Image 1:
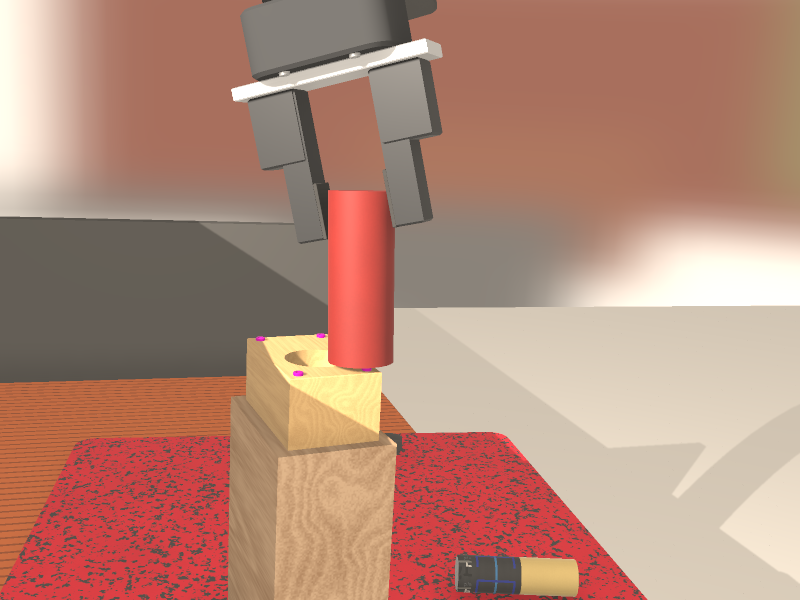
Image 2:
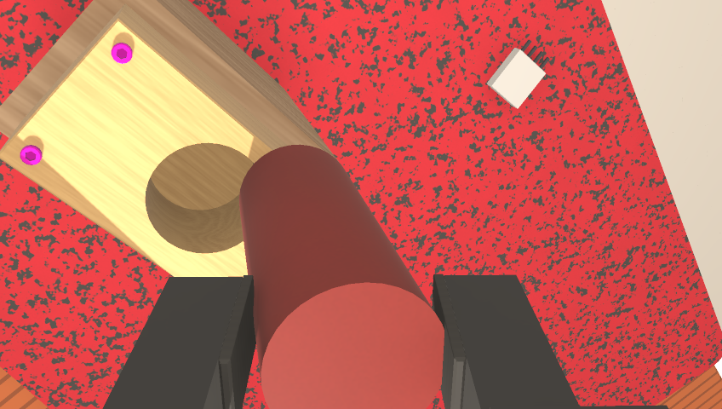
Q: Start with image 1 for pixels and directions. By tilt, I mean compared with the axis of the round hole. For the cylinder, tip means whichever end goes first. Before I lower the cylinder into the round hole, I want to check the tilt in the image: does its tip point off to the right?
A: Yes
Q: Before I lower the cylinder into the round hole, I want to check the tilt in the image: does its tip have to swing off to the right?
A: No
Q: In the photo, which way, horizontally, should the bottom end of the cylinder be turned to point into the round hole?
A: Left
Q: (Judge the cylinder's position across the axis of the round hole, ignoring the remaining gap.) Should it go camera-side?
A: No.
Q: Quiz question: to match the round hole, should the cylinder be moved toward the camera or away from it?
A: Away from it
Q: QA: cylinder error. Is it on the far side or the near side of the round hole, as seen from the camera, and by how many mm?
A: Near side, 11 mm
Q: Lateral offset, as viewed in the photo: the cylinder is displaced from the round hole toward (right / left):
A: Right
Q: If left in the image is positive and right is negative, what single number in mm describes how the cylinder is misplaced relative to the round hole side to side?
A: -21 mm
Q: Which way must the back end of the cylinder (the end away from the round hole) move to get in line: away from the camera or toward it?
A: Toward it
